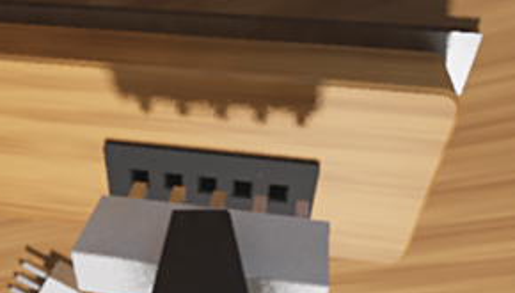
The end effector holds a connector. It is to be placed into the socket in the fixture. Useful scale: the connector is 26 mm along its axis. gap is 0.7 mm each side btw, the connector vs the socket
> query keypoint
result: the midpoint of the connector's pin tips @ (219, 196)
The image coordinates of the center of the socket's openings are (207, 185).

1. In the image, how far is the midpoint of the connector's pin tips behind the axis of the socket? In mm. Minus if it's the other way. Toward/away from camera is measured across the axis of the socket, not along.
-9
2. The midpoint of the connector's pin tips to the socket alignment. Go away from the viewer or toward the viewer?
away
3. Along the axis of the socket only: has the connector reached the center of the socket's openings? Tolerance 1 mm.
no
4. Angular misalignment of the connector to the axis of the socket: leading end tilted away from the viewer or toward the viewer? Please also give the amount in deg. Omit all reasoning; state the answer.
0.0°
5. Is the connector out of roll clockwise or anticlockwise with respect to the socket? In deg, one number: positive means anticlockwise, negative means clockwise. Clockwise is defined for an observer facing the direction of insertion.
0.1
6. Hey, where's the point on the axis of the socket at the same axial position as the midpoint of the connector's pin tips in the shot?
(195, 224)
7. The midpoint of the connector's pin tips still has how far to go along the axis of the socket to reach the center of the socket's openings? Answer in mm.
14 mm
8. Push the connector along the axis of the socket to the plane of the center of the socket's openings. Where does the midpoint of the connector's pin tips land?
(230, 157)
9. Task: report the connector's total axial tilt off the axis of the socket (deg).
0.0
